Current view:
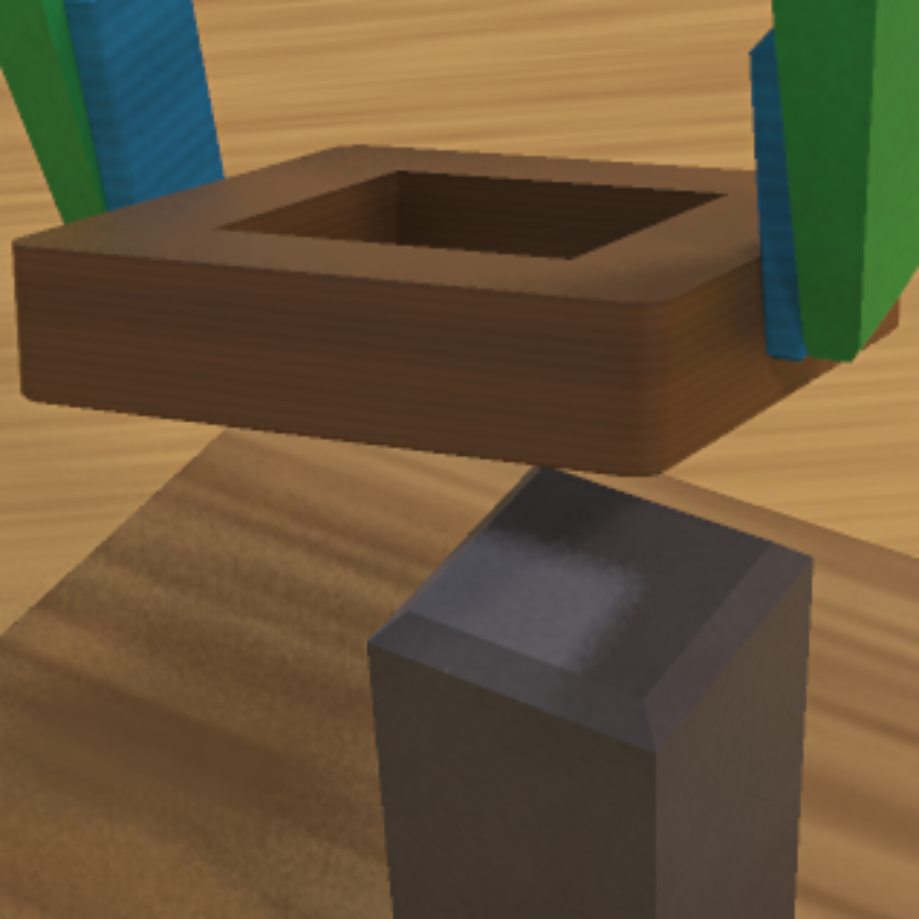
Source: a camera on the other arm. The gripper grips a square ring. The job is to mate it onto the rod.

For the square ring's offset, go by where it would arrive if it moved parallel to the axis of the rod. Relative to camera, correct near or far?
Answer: Near
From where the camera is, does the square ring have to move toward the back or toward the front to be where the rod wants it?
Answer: front
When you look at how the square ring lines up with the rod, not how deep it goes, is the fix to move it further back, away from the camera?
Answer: No
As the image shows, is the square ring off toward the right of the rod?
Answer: No
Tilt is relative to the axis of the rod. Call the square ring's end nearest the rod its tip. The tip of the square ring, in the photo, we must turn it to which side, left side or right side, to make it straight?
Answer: right
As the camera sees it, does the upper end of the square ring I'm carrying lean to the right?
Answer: Yes
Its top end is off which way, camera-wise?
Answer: Away from the camera.
